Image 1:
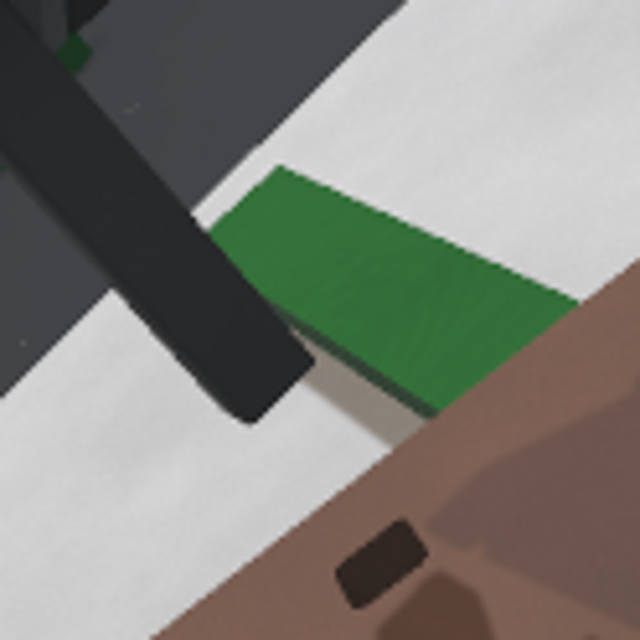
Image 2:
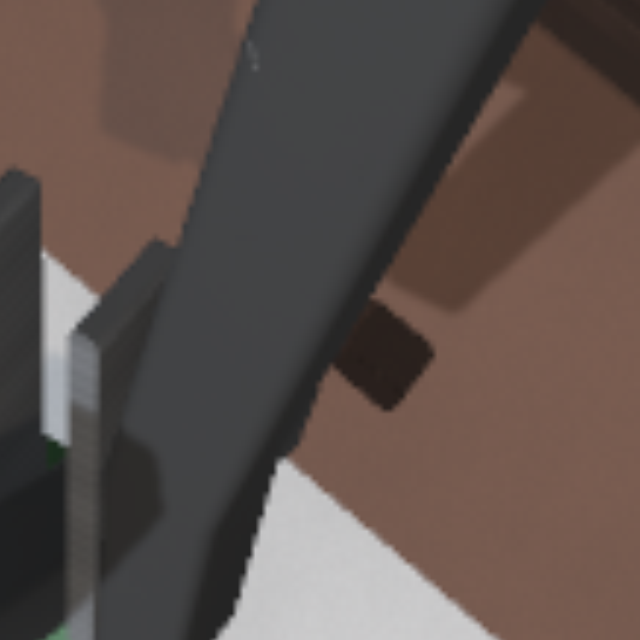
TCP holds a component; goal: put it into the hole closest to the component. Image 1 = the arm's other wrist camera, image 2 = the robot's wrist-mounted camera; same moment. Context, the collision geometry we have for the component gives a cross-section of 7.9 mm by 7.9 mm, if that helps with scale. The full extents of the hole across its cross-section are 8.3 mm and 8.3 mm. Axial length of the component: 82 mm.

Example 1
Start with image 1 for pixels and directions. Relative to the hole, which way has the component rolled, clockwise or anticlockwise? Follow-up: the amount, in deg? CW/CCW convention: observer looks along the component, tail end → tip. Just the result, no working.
anticlockwise, 14 degrees
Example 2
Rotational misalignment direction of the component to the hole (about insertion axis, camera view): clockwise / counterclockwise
counterclockwise
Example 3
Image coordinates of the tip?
(267, 384)
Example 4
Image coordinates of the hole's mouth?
(380, 563)
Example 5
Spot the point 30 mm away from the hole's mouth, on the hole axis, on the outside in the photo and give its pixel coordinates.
(172, 324)
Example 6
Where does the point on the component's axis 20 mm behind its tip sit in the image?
(116, 212)
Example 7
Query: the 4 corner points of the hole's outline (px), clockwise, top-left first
(331, 570), (404, 514), (431, 556), (355, 615)
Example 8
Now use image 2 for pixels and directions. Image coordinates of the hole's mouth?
(380, 356)
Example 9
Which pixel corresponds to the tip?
(269, 399)
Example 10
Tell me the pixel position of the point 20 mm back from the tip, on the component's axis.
(167, 469)
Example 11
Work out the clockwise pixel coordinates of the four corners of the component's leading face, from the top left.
(244, 338), (324, 378), (293, 458), (216, 418)
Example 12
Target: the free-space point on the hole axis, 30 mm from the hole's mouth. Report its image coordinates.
(247, 447)
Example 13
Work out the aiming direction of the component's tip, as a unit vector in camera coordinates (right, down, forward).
[0.48, -0.42, 0.77]
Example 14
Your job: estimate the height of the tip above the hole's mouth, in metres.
0.020 m
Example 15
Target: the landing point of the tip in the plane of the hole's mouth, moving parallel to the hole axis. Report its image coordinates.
(356, 341)
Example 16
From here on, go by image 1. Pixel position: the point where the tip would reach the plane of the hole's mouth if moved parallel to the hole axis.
(402, 543)
